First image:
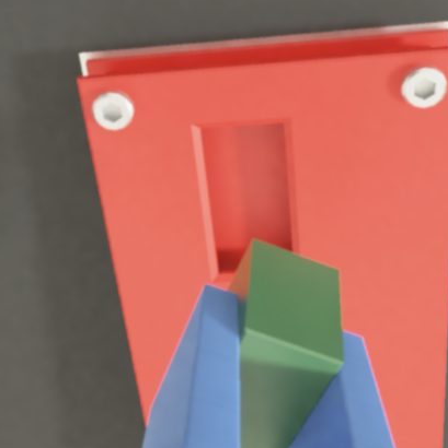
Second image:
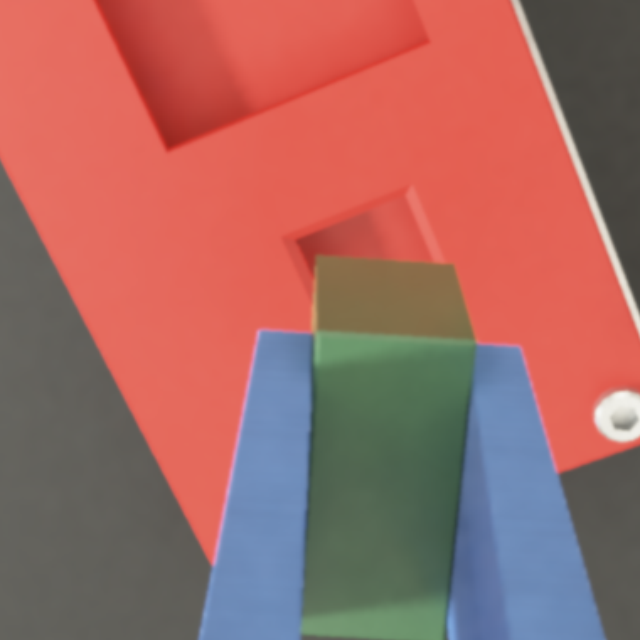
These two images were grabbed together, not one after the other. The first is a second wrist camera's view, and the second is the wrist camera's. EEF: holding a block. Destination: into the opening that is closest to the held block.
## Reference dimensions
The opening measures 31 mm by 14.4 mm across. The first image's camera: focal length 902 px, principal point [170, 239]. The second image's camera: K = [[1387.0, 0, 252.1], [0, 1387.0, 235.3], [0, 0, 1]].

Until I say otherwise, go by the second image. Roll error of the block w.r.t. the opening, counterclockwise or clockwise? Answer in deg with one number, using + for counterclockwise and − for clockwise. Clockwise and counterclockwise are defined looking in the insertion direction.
-27

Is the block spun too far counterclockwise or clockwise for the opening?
Clockwise

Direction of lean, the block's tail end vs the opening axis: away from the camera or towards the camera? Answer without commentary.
towards

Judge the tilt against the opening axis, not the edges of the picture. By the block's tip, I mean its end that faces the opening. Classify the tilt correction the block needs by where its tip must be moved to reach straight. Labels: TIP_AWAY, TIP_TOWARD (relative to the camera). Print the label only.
TIP_TOWARD

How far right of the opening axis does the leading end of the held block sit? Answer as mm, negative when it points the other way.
-3.4

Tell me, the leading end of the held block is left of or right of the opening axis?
left

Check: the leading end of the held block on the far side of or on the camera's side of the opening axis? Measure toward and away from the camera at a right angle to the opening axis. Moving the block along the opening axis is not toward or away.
camera's side

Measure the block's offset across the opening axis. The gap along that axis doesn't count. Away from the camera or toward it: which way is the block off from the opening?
toward
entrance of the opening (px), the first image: [248, 205]
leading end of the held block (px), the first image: [257, 323]
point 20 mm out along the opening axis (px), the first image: [244, 268]
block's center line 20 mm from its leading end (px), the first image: [251, 416]
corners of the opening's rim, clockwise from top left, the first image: [199, 130], [284, 124], [294, 273], [217, 276]
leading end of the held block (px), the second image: [374, 396]
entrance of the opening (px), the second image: [398, 329]
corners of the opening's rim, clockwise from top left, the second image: [294, 241], [406, 197], [498, 413], [391, 452]
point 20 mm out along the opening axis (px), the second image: [406, 402]
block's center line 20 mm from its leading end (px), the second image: [383, 489]
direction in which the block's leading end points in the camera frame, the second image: [0.04, -0.31, 0.95]
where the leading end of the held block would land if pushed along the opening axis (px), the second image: [367, 296]
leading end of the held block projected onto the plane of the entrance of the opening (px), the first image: [261, 230]

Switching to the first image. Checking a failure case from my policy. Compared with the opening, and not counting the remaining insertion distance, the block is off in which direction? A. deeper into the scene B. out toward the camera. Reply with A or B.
A
